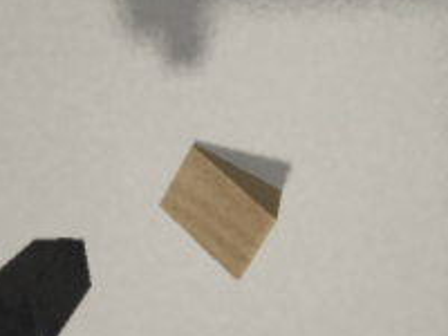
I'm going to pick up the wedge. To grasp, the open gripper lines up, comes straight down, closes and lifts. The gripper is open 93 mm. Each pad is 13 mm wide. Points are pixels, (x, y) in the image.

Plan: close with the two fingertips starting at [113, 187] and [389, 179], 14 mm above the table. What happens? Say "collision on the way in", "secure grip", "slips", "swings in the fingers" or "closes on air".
slips
